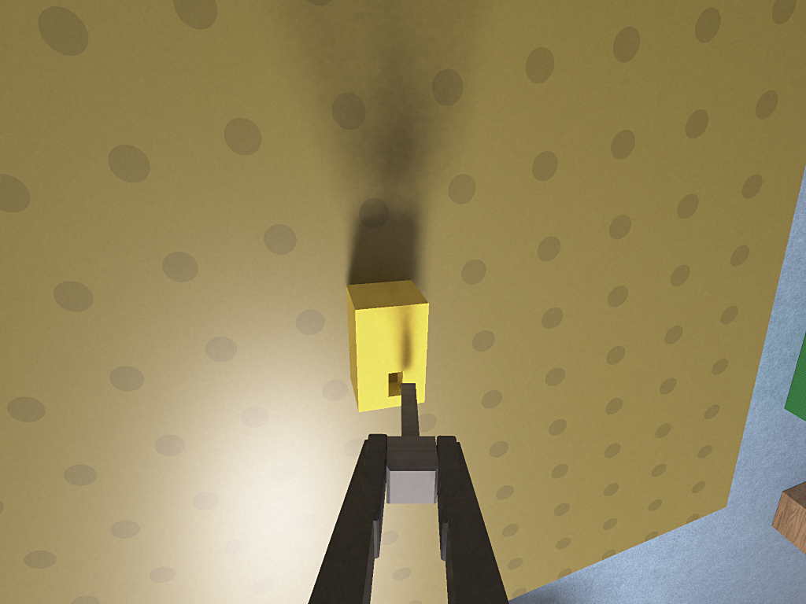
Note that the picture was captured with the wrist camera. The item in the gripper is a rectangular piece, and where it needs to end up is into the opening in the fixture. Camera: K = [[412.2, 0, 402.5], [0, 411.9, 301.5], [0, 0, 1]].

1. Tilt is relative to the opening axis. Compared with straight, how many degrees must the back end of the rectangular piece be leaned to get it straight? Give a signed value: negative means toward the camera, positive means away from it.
+4.9°

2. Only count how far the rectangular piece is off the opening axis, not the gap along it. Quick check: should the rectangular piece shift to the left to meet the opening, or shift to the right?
It should shift to the left.

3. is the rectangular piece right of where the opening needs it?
yes

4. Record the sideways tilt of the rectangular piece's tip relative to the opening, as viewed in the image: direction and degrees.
Right, 12.7°

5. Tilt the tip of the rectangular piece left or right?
Left

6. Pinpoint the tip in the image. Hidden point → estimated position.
[408, 394]

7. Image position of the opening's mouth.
[395, 384]

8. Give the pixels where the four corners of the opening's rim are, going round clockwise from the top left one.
[388, 373], [403, 371], [402, 394], [388, 396]

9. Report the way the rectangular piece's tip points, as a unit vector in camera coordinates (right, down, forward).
[-0.01, -0.40, 0.91]

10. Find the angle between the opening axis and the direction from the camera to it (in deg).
37.8 degrees

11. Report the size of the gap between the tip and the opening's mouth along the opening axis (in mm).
8.4 mm

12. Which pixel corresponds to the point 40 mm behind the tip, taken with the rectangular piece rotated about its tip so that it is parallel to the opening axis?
[441, 470]

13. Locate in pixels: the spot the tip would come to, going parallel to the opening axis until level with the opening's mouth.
[402, 382]
